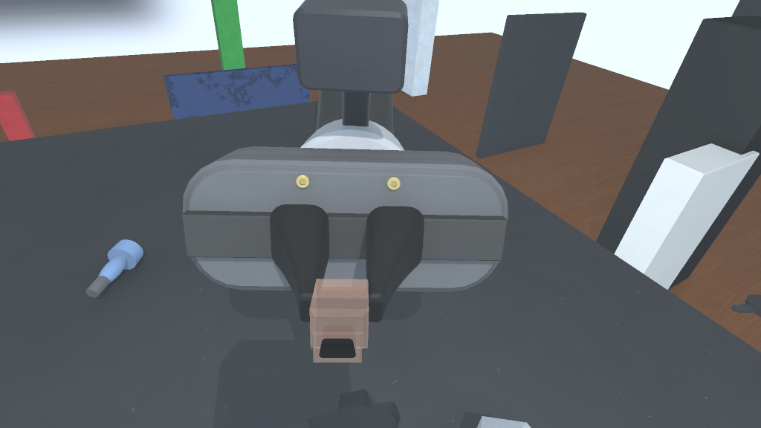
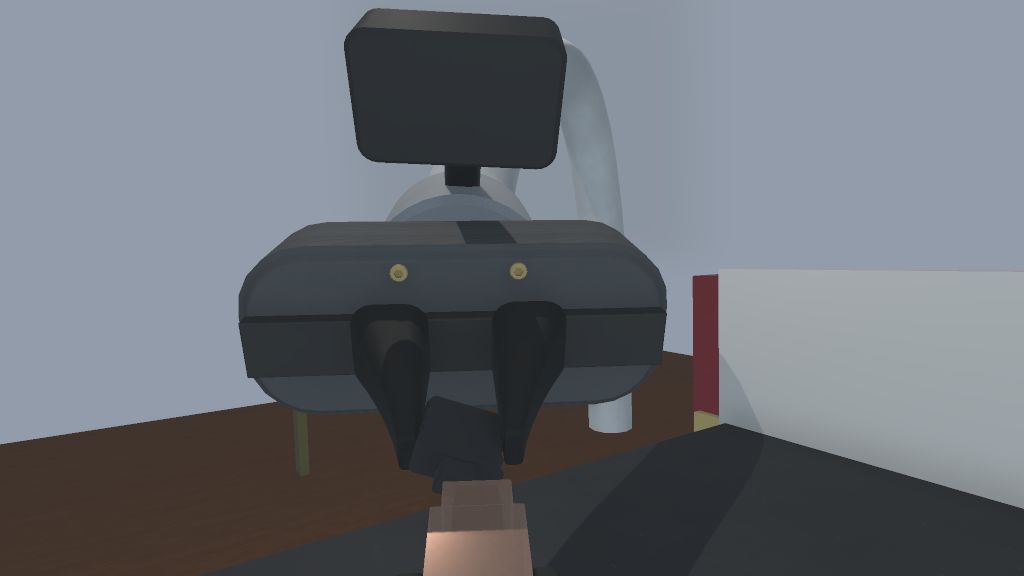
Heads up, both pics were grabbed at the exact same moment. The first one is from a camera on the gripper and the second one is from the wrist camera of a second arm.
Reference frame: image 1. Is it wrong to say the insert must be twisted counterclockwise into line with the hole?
Yes

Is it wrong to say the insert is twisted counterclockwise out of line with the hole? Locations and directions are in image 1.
No

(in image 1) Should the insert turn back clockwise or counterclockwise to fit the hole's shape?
clockwise

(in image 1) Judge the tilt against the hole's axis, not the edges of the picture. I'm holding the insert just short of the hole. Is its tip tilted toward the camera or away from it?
Toward the camera.

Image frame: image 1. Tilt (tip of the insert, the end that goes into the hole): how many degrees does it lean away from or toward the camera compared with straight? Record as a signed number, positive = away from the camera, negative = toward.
-4°

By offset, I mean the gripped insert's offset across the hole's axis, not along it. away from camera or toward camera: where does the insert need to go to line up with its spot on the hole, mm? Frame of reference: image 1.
toward camera, 5.4 mm

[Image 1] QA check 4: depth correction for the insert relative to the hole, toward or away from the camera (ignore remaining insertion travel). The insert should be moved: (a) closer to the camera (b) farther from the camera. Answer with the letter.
a

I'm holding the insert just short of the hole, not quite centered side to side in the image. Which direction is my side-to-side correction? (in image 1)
Leftward.

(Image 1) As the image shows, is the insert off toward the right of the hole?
Yes

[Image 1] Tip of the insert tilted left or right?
Right

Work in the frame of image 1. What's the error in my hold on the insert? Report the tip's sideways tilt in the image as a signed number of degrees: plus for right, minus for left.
3°
